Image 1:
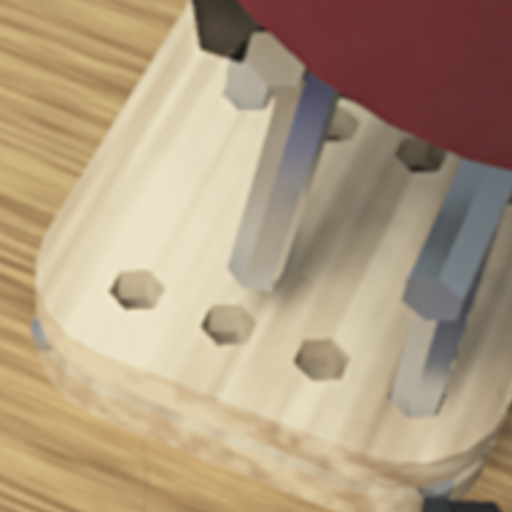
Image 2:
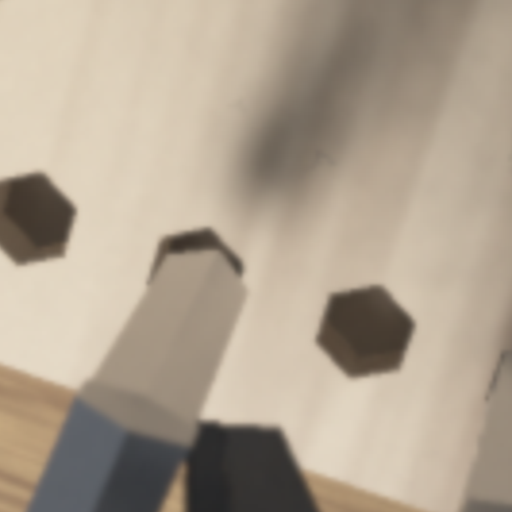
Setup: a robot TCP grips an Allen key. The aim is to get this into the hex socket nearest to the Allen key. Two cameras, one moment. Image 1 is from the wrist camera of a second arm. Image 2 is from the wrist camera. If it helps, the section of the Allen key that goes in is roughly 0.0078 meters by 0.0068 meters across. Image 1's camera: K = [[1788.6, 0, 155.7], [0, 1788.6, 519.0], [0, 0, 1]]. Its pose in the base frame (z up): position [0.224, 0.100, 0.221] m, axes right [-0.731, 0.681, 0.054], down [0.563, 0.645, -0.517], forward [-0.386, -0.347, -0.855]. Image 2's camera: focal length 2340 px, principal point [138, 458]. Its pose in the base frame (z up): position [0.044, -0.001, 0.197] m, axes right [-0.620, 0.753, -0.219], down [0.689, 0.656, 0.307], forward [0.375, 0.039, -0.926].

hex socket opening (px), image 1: [228, 324]
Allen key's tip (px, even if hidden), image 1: [253, 272]
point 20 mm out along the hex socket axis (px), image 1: [241, 233]
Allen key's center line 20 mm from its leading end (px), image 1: [285, 170]
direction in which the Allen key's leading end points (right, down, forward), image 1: [-0.16, 0.55, 0.82]
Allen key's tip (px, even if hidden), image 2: [198, 294]
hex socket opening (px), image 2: [195, 275]
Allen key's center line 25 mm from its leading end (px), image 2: [163, 367]
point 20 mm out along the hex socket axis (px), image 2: [141, 339]
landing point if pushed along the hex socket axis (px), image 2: [225, 262]
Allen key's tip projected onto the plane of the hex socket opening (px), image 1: [246, 320]
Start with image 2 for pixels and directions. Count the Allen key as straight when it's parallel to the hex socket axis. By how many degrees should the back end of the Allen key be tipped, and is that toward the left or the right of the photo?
6°, toward the left.
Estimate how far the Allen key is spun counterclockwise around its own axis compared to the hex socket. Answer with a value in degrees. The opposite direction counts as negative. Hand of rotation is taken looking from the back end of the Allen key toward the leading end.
-6
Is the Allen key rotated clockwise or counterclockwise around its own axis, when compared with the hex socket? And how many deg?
6° clockwise
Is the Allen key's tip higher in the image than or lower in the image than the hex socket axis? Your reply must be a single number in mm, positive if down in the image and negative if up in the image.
-1
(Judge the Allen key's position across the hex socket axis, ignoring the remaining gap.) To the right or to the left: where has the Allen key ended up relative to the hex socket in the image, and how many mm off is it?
To the right, 2 mm
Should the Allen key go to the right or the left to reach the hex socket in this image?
The left
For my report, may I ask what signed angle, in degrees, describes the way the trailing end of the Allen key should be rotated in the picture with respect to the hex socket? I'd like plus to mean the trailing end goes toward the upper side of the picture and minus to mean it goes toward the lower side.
-3°
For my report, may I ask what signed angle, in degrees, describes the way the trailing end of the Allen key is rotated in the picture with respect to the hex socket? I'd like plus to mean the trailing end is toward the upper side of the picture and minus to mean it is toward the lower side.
+3°
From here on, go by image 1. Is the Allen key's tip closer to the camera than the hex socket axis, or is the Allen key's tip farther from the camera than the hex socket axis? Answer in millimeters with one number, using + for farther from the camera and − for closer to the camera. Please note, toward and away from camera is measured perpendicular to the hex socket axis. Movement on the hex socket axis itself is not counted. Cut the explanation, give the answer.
+1
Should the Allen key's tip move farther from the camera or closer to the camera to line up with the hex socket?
closer
